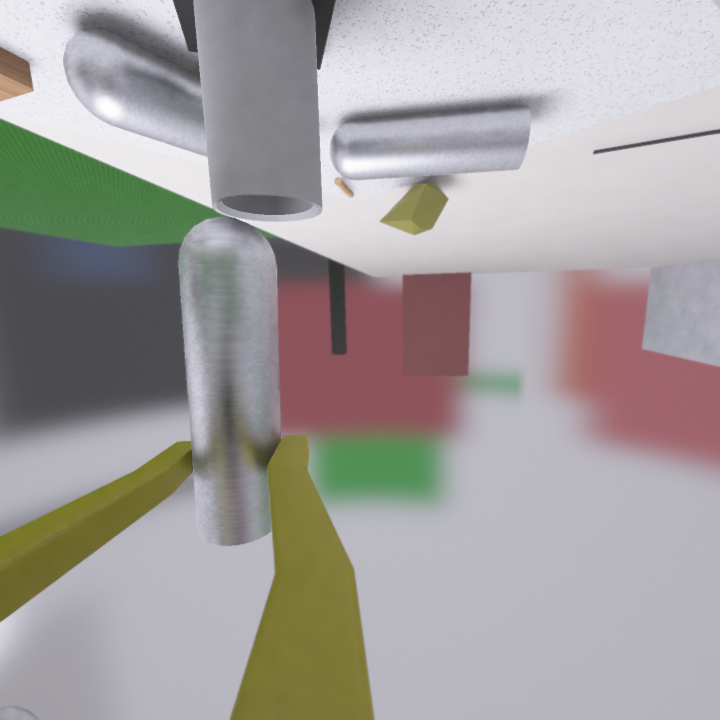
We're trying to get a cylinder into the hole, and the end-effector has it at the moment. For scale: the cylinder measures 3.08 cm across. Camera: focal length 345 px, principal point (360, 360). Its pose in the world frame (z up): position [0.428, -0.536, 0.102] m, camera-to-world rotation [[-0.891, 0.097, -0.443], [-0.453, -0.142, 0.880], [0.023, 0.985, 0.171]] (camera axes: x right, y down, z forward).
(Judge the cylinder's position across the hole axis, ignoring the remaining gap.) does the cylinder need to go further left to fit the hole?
no

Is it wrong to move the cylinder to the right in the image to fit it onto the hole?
No

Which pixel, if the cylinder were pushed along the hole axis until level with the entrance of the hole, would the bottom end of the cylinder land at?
(225, 198)

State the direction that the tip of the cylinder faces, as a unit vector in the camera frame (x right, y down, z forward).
[0.02, -0.99, -0.17]

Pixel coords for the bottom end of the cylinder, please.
(227, 218)

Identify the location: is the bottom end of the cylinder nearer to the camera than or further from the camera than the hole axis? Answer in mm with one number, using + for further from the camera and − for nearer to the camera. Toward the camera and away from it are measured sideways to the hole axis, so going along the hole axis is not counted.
-11.8

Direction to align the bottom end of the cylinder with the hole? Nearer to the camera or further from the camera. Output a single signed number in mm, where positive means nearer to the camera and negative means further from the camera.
-11.8

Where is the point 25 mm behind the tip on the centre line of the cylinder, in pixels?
(231, 296)

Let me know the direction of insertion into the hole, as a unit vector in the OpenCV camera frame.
[-0.02, -0.99, -0.17]

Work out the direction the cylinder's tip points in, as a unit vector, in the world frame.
[-0.03, -0.02, -1.00]

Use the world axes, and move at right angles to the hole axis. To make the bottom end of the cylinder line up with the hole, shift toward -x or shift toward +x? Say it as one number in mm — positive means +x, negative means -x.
-16.1

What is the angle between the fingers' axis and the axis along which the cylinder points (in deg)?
90

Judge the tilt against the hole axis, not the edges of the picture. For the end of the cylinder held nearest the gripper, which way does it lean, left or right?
left

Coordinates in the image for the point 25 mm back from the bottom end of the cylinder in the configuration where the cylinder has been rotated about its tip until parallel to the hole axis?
(234, 296)

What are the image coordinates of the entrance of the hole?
(269, 210)

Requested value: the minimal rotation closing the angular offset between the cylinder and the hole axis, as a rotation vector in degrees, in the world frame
[1, -2, 0]
